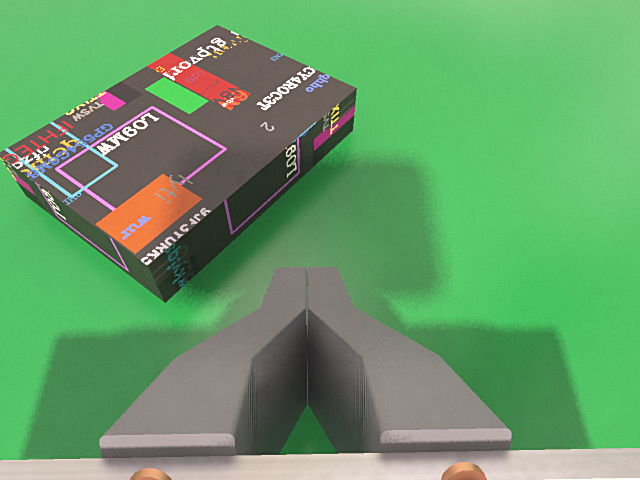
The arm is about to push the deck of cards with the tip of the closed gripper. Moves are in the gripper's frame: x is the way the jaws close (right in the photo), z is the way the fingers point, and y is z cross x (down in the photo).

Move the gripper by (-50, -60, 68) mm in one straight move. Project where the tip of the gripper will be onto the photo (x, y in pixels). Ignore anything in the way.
(163, 75)

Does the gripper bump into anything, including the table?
Yes.
